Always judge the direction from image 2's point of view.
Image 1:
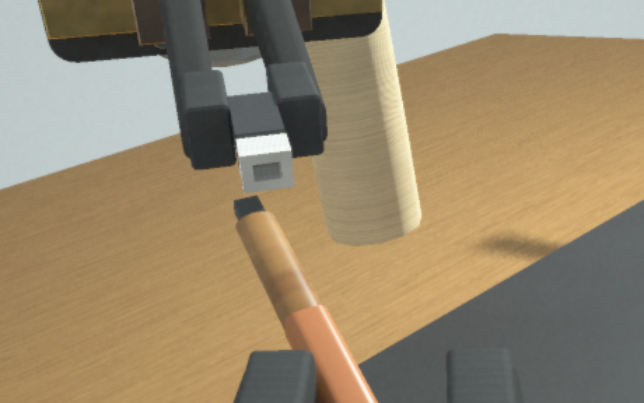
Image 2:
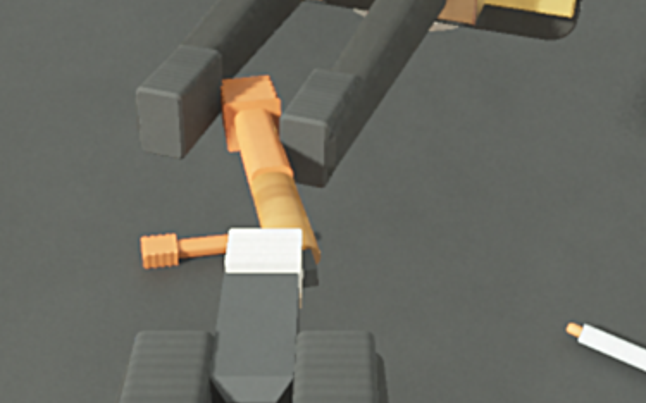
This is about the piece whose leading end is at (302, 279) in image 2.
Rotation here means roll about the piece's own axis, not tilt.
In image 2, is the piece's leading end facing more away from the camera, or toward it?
toward
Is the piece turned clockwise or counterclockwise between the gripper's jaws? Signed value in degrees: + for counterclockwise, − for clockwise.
+8
